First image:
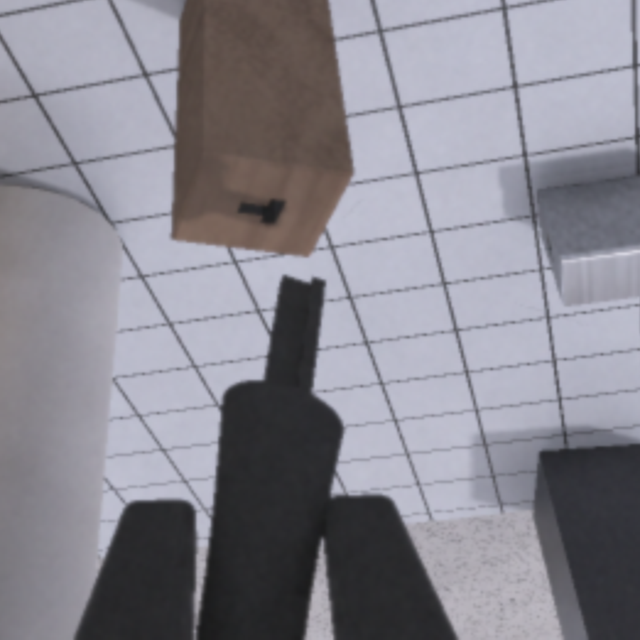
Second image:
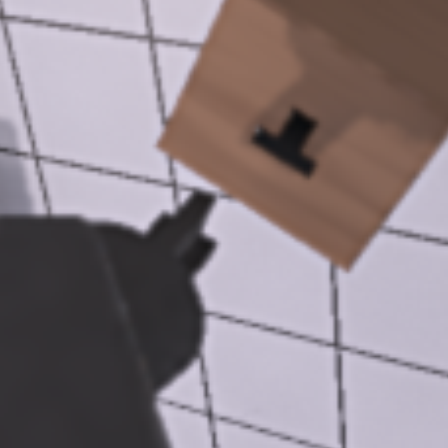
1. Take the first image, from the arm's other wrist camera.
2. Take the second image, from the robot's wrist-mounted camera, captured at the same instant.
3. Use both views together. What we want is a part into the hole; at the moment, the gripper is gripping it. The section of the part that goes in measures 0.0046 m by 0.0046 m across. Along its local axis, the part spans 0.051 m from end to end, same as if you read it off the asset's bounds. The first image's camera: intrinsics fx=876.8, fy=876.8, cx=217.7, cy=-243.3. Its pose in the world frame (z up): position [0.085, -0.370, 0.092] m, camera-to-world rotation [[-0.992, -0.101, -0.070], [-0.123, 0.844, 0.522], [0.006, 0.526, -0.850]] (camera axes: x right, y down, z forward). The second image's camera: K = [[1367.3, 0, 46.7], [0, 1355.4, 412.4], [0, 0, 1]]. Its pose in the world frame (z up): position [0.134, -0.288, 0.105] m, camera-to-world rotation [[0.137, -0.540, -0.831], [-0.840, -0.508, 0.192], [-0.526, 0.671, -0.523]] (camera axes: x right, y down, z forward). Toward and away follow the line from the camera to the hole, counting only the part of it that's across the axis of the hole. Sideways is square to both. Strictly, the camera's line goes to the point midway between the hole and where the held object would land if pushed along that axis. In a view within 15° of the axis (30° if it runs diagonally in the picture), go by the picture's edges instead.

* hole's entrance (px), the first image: [259, 210]
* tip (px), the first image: [301, 284]
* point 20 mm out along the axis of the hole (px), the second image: [151, 320]
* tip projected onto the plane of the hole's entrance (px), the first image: [296, 227]
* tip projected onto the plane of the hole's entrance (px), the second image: [237, 165]
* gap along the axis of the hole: 6.4 mm
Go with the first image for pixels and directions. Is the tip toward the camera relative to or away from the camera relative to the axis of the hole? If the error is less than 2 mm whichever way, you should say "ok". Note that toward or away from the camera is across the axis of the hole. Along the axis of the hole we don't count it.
away
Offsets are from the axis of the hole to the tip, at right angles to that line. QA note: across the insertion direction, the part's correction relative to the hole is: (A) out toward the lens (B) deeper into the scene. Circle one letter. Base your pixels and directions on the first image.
A
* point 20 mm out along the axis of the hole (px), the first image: [269, 413]
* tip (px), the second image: [196, 217]
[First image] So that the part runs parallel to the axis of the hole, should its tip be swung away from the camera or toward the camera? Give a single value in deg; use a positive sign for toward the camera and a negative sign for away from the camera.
4
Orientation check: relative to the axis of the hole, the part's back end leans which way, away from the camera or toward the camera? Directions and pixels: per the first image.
toward
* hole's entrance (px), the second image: [292, 137]
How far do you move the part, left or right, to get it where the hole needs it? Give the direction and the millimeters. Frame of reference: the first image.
4.1 mm left
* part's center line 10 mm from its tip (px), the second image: [136, 283]
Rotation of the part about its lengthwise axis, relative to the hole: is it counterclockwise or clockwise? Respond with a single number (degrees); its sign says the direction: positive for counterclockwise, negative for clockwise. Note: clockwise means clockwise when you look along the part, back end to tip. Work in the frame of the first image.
4
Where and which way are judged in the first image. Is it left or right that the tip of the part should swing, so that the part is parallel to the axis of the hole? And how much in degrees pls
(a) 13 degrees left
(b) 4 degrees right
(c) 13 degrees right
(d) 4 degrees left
a
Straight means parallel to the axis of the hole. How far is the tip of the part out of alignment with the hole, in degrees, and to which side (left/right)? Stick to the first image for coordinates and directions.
13 degrees, right
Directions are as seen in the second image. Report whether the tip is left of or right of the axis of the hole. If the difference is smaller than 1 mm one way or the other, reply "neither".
left
